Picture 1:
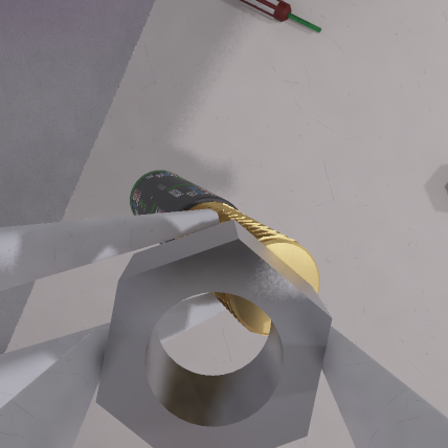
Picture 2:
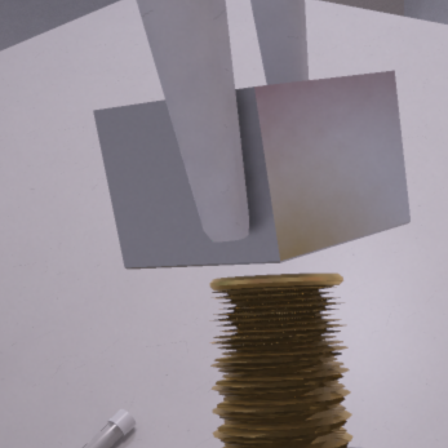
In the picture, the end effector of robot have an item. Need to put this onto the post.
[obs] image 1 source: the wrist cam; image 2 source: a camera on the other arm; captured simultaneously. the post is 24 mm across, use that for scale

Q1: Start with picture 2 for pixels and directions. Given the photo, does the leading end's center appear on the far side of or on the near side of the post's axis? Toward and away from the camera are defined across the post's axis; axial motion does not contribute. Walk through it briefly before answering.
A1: Picture 2: leading end at [265, 232], post at [276, 276]
Picture 1: leading end at [213, 319], post at [277, 288]
Let g be the gap along the axis, d the offset away from picture 2's camera, and s the offset to the right in picture 2
s ≈ -1.6 mm
In picture 2 it looks 6.7 mm out along the axis: 1.0 g - 0.04 d = 6.7
In picture 1 it looks 13.4 mm across the axis (down is positive): -0.81 d + 0.59 s = 13.4
Solving: g = 6.0 mm, d = -17.7 mm
Answer: near side
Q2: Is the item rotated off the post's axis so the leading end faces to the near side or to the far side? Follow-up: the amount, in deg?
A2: far side, 16°
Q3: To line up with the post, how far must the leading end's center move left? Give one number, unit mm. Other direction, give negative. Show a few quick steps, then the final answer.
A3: Leading end at [265, 232], post at [276, 276]
Gap along the axis ≈ 6.0 mm
Pushed straight on, it lands at [266, 272]
Its miss has a component of 9.7 px left
Scale that way ≈ 6.25 px/mm
Offset = 9.7 / 6.25 = 1.6 mm
Answer: -1.6
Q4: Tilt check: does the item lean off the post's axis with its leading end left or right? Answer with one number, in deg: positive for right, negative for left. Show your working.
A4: Leading end at [265, 232]
20 mm back along its center line: [244, 95]
If it were straight, that would be at [259, 99]
The difference has a component of 14.6 px left
At about 6.86 px/mm, that's 14.6 / 6.86 = 2.1 mm
Its back end leans asin(2.1 / 20) = 6° that way, so its leading end points right
Answer: 6
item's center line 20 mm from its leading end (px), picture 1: [214, 359]
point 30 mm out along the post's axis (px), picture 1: [344, 338]
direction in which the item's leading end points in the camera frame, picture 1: [-0.05, -0.08, 1.00]
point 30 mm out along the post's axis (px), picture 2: [269, 106]
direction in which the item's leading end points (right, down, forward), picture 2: [0.13, 0.97, 0.21]
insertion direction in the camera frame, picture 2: [0.05, 1.00, -0.07]
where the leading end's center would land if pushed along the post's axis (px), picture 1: [205, 310]
